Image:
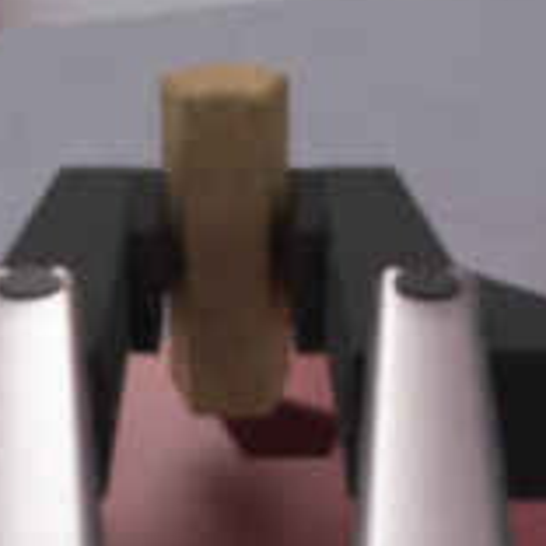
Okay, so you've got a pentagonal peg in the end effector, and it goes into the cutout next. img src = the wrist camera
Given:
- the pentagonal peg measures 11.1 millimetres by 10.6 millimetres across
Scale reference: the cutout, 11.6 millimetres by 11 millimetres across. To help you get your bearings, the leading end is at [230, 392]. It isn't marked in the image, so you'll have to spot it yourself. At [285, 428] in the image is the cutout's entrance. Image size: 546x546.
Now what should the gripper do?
Move the pentagonal peg 5 mm to the right and 1 mm further from the camera. Then push it straight in.
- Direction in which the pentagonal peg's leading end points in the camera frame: [0.02, 0.94, 0.35]
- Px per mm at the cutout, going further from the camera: 5.4
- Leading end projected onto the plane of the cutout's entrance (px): [231, 434]
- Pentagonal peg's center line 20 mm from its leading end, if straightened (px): [229, 186]
